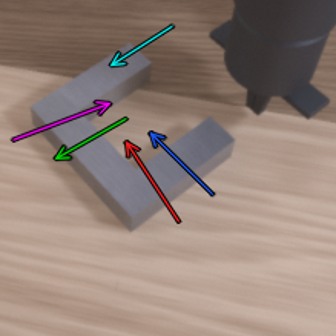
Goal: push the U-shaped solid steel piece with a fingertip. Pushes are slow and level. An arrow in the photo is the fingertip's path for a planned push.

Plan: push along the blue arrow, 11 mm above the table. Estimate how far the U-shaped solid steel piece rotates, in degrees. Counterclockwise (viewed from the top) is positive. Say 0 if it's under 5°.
14
